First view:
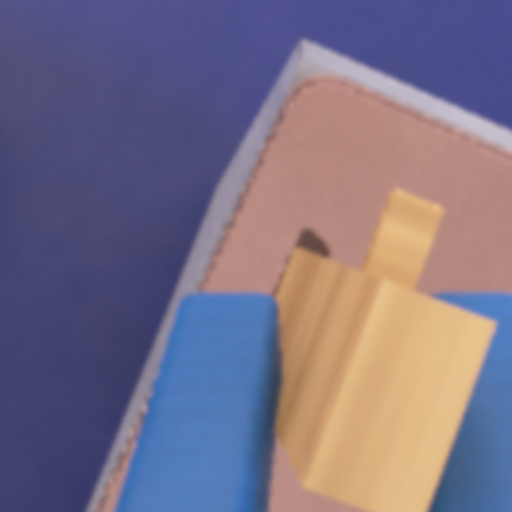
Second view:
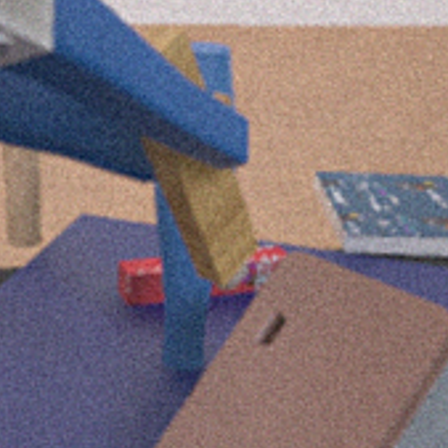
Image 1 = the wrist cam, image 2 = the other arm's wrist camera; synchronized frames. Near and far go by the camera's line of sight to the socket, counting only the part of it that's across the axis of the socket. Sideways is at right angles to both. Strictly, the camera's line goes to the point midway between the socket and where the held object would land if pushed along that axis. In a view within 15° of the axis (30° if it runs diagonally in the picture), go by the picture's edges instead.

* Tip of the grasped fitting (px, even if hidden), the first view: (300, 318)
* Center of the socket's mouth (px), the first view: (302, 272)
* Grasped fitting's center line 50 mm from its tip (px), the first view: (351, 361)
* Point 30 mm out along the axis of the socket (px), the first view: (304, 341)
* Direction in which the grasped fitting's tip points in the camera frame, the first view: [-0.17, 0.05, 0.98]
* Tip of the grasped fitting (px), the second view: (235, 279)
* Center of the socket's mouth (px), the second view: (271, 329)
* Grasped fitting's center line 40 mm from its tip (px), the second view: (196, 176)
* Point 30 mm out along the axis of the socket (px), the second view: (233, 285)
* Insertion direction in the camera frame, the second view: [0.47, 0.42, 0.78]
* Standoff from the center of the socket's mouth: 28.7 mm
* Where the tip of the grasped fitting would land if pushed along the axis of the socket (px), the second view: (272, 321)
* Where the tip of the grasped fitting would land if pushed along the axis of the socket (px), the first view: (299, 254)
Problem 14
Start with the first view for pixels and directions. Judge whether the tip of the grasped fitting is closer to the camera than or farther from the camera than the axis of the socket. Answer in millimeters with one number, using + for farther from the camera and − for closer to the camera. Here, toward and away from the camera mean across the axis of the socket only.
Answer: -2.8
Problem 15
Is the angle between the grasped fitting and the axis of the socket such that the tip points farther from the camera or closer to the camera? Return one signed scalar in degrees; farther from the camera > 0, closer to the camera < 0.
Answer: +14.6
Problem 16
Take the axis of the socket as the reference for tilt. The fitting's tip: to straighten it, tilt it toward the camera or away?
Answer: Toward, by 14.6°.
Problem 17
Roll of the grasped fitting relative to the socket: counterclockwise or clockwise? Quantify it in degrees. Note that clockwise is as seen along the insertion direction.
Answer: Counterclockwise, 2.1°
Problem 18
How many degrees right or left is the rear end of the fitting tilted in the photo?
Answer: 5.7° right.
